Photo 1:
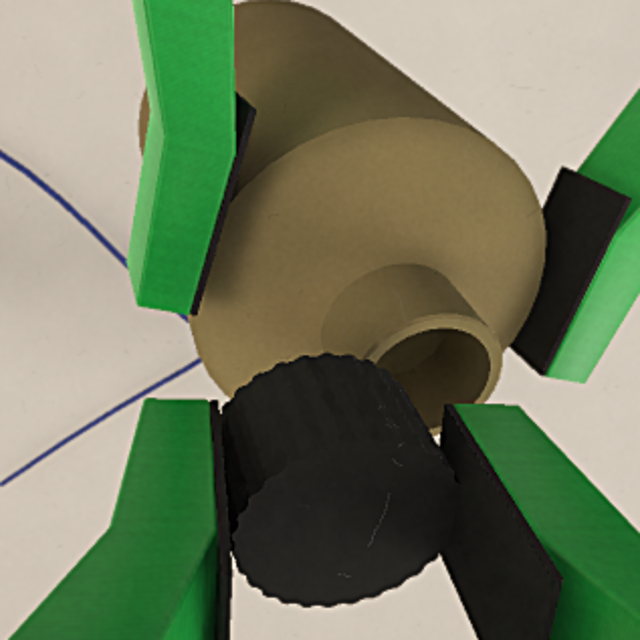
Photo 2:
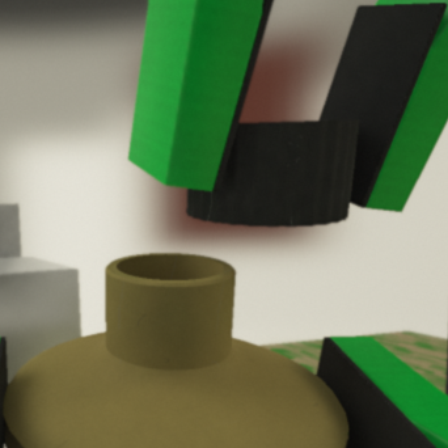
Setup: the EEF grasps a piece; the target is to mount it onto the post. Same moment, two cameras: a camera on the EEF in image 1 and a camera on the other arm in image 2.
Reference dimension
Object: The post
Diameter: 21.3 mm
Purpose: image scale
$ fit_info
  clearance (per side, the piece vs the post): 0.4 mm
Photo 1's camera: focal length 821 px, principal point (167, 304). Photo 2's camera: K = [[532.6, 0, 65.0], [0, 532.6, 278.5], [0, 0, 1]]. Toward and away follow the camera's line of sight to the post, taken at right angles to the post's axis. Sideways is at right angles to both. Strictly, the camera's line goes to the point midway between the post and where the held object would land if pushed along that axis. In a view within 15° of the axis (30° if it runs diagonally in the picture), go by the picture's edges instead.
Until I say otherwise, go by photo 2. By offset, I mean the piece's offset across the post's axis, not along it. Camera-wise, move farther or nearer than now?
Nearer
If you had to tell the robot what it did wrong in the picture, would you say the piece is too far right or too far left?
I'd say it's too far right.
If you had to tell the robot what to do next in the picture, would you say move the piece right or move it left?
I'd say move it left.
